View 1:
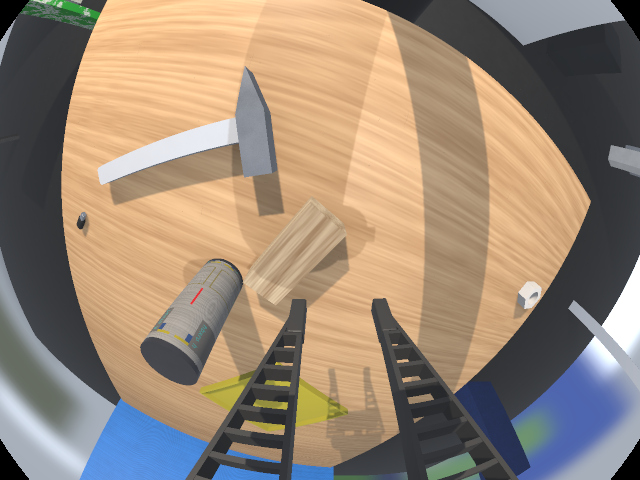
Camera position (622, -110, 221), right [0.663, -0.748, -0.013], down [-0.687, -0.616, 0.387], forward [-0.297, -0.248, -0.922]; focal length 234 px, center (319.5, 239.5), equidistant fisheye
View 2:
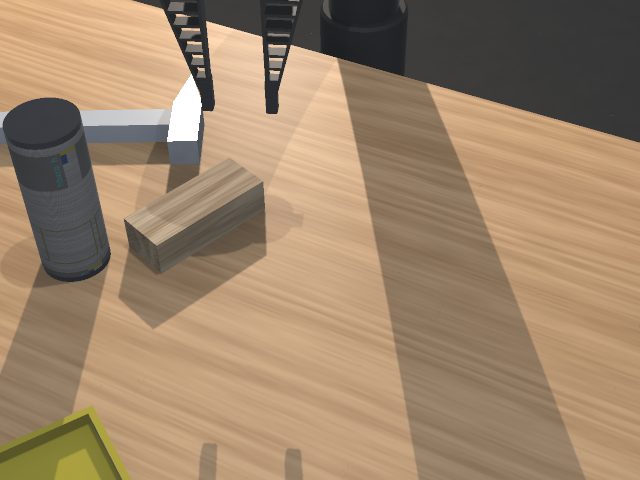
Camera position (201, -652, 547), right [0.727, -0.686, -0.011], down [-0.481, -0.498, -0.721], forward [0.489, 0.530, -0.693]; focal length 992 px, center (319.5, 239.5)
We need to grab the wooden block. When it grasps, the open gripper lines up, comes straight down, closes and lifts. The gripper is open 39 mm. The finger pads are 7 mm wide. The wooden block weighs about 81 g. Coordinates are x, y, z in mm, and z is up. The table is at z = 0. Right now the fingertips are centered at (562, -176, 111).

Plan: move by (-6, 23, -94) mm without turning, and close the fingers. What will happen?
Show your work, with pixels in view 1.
Open fingertips: (290, 231) and (332, 231)
Their height above the table: 17 mm
Way in: a finger hits the wooden block at (333, 241).
Answer: A finger hits the wooden block on the way in.

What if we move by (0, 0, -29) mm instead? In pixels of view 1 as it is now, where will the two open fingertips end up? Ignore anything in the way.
(309, 279) and (364, 279)

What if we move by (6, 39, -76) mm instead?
(281, 217) and (327, 217)

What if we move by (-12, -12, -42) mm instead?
(311, 289) and (360, 288)

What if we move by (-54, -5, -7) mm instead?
(266, 343) and (319, 345)
